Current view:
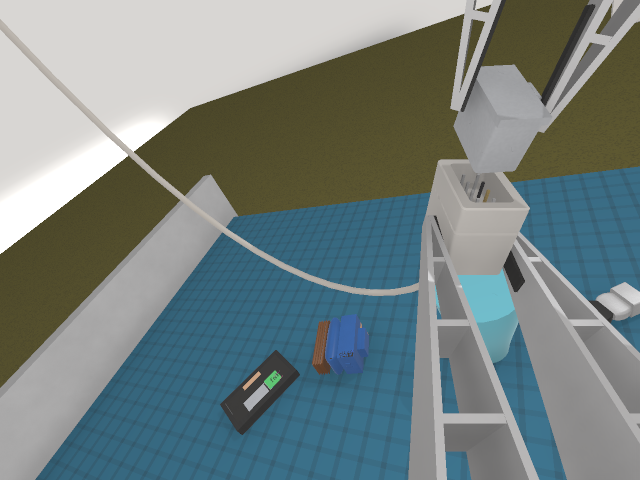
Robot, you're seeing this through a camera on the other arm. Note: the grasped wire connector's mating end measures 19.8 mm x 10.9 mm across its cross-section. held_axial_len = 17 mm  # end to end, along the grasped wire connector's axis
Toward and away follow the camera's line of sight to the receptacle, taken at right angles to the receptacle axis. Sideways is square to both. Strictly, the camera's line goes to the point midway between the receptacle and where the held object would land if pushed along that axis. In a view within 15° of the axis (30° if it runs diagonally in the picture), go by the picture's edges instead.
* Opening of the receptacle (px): [479, 181]
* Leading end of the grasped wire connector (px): [482, 147]
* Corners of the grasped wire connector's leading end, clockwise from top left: [452, 125], [489, 123], [516, 171], [474, 174]
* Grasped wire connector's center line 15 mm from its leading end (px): [505, 96]
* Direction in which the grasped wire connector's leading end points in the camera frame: [0.01, 0.57, 0.82]
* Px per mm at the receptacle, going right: 3.9
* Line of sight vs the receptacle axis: 62 degrees
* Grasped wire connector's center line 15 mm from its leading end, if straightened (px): [500, 89]
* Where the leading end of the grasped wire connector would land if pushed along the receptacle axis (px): [474, 172]

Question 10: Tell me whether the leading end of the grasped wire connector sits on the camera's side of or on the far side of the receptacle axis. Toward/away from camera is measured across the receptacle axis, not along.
Far side

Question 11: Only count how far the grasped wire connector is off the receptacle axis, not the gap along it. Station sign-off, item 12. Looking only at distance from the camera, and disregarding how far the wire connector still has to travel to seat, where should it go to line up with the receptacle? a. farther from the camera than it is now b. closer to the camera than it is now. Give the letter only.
b

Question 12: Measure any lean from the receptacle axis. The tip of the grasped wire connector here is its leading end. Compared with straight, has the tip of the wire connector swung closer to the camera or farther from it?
farther

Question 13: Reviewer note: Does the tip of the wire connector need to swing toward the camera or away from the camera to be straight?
The tip needs to swing 13° toward the camera.

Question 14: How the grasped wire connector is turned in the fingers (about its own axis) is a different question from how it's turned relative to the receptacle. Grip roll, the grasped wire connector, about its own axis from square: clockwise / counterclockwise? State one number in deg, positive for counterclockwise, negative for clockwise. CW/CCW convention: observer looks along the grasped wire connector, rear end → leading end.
+28

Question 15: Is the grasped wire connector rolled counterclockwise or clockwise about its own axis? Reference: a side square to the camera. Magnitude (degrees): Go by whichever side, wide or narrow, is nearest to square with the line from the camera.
Counterclockwise, 34 degrees

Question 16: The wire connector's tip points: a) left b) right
a

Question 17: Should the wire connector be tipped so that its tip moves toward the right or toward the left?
Its tip should move toward the right.
